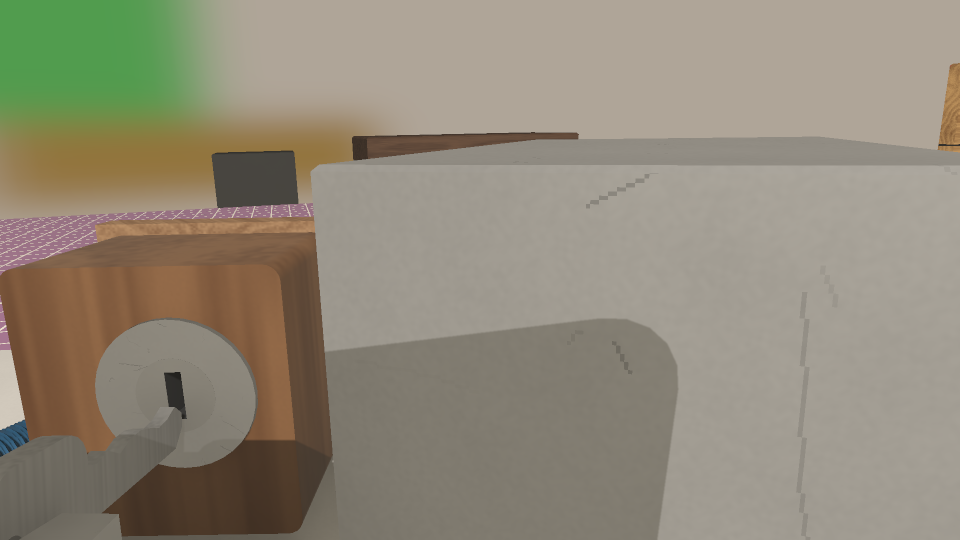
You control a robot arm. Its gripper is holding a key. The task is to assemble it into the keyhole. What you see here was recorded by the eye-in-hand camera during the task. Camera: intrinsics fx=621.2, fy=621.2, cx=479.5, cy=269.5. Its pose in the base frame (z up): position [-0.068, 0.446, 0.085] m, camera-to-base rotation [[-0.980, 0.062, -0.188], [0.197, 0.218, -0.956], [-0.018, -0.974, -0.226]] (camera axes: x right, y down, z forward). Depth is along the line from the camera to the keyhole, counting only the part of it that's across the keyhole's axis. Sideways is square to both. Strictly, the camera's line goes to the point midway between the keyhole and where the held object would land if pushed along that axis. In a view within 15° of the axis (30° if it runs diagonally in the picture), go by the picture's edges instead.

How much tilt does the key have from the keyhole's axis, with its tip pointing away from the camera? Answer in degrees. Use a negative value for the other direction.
9
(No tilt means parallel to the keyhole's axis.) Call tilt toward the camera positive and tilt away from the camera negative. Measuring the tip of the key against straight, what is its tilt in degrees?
-9°
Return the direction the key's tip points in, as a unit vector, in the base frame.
[-0.13, -0.98, -0.15]
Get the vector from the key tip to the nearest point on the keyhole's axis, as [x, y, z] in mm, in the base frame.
[0.1, 0.0, 4.1]
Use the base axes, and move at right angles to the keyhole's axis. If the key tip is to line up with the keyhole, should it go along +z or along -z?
+z
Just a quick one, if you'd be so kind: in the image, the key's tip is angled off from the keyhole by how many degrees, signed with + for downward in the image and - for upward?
+4°
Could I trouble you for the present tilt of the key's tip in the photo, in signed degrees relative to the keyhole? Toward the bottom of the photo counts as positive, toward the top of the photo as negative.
+4°
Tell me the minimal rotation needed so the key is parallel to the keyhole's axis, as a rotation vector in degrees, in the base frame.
[-8, 2, -4]
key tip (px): (174, 419)
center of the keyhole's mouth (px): (175, 395)
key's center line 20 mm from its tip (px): (120, 460)
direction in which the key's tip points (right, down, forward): [-0.07, -0.08, 0.99]
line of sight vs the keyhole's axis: 35°
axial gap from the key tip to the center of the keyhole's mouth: 1.5 mm
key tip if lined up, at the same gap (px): (171, 399)
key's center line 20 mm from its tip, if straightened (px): (113, 478)
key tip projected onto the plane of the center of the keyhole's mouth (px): (178, 416)
